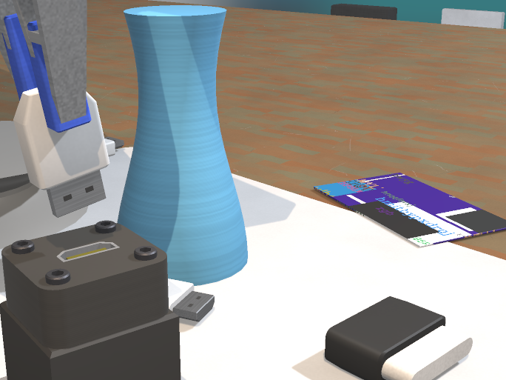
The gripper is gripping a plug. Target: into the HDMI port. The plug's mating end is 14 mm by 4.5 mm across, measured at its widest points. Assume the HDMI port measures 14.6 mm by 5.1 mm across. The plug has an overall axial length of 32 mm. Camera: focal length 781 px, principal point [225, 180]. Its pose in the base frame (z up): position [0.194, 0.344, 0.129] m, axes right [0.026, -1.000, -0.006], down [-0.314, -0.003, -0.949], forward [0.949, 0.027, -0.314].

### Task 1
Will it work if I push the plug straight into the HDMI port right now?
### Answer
Not yet. Swing the plug's back end 9 degrees to the right and 4 degrees further from the camera, pivoting on its tip. Shift the plug 1.3 mm to the right and 0.5 mm further from the camera. Then slide it straight in.
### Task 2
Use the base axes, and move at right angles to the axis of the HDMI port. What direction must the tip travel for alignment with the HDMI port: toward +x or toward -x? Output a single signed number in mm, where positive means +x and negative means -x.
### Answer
0.8
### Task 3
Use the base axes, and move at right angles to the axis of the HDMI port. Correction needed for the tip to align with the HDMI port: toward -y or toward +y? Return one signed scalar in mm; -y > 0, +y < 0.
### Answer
1.2
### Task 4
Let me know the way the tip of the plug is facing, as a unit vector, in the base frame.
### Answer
[0.10, -0.13, -0.99]
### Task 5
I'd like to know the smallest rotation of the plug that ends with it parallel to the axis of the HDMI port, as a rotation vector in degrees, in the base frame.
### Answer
[8, 6, 0]
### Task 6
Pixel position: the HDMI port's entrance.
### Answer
[86, 250]
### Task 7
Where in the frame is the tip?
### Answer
[78, 205]
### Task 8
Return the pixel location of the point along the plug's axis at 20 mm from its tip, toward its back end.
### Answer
[60, 133]
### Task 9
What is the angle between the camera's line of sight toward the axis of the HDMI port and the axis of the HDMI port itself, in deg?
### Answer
67 degrees
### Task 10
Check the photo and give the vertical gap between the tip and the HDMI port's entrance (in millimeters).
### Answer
12.8 mm
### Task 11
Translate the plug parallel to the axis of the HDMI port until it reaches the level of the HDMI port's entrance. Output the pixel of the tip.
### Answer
[81, 251]
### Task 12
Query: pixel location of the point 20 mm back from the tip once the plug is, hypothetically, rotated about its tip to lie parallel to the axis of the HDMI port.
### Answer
[73, 130]
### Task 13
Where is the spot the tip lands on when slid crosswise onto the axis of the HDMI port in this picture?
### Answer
[83, 204]
